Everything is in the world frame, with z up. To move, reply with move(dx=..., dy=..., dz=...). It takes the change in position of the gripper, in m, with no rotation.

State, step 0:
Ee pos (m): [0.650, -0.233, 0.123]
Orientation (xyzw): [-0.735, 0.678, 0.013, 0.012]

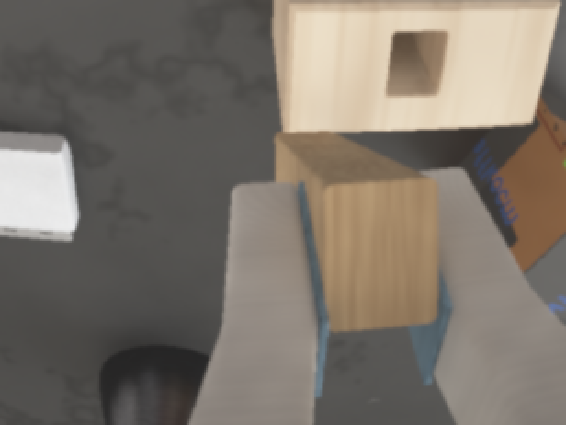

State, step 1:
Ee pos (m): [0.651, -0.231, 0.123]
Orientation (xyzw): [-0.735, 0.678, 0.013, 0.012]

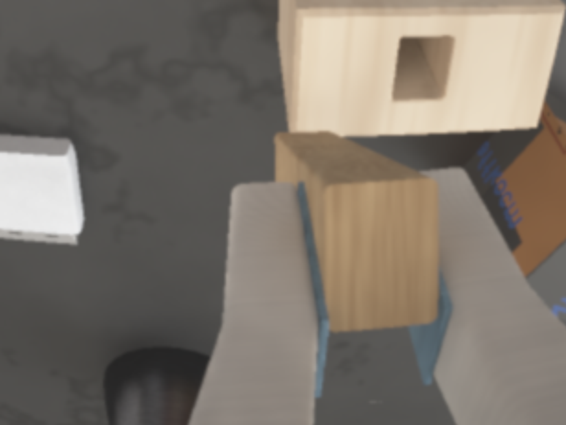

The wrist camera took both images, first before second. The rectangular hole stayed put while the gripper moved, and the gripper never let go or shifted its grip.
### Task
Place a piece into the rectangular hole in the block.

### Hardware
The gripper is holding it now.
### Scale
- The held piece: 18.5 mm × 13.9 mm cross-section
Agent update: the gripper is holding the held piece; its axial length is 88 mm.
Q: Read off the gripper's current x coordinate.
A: 0.651 m
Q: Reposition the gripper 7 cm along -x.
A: move(dx=-0.070, dy=0.000, dz=0.000)
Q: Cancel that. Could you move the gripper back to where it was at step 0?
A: move(dx=-0.001, dy=-0.002, dz=0.000)
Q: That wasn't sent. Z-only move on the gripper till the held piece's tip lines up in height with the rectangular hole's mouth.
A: move(dx=0.000, dy=0.000, dz=-0.016)
